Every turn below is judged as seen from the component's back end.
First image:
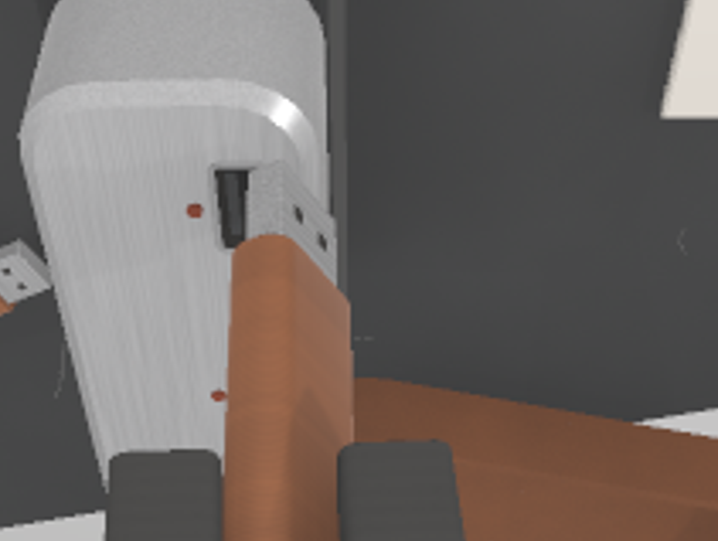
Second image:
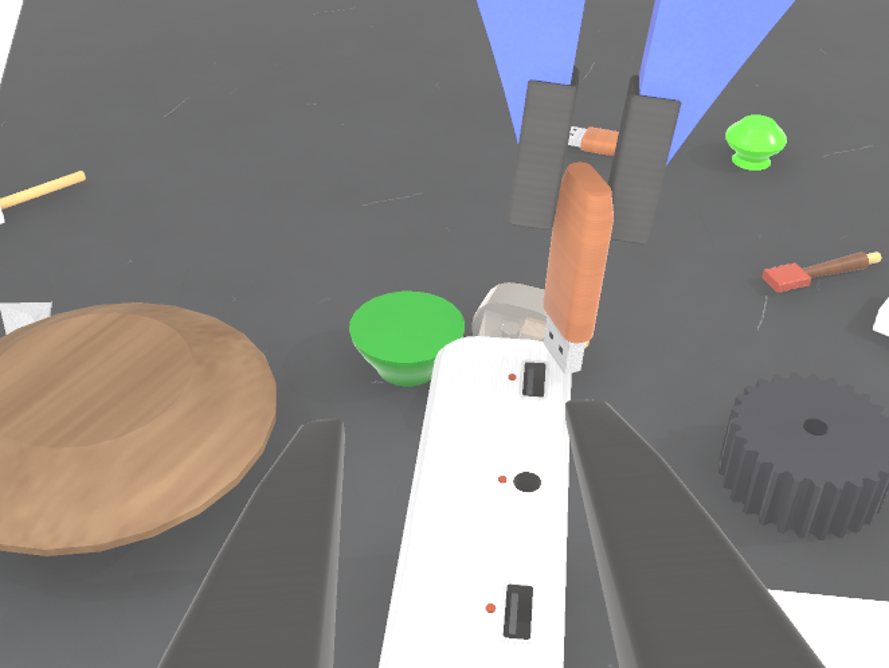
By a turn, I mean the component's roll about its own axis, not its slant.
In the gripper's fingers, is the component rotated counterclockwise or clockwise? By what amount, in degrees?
Counterclockwise, 30°
